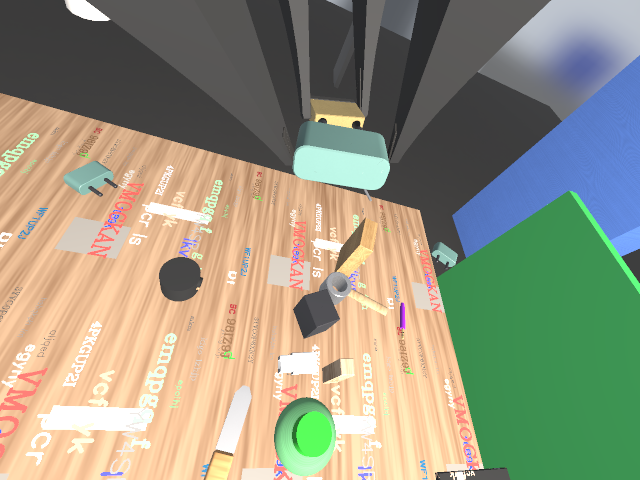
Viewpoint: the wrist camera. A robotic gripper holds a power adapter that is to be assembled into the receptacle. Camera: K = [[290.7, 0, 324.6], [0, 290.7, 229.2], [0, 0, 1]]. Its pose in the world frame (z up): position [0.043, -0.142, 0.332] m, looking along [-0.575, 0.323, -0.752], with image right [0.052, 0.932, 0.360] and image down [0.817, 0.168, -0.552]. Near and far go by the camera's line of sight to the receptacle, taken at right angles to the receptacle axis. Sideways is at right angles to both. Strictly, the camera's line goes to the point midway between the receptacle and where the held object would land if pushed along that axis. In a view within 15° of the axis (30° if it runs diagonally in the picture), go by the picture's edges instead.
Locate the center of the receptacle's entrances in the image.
[339, 123]

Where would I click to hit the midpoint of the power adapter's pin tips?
[340, 126]

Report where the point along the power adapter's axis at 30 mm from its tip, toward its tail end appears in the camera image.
[340, 157]

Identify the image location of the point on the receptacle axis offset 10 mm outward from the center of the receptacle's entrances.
[344, 133]

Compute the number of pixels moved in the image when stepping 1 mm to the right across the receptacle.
1.9

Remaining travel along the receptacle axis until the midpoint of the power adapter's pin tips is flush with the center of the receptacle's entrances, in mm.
3 mm

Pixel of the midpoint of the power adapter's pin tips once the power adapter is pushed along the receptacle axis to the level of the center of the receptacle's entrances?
[339, 123]

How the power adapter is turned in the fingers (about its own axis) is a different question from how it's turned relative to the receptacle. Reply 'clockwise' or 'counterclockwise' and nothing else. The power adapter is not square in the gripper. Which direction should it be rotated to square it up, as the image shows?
counterclockwise

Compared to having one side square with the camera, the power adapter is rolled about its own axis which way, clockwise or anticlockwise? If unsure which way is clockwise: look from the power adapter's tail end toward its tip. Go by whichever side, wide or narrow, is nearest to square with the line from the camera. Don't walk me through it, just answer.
Clockwise

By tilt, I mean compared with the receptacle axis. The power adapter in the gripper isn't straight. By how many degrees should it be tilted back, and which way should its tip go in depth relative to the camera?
9°, tip toward the camera

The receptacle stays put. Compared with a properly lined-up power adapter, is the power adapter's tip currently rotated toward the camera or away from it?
The tip is rotated 9° away from the camera.

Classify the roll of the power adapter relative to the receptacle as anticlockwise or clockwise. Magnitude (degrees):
Anticlockwise, 1°

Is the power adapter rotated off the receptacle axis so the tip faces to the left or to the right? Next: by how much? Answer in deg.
Right, 12°

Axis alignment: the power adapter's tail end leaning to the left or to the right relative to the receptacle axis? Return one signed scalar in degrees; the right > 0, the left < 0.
-12

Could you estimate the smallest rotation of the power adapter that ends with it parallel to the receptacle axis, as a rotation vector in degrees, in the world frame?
[-2, -3, 15]

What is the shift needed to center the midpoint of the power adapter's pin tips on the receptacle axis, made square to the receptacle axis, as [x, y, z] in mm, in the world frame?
[0.0, 0.0, 0.0]

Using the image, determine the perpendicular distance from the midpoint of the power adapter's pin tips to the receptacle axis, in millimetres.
0 mm
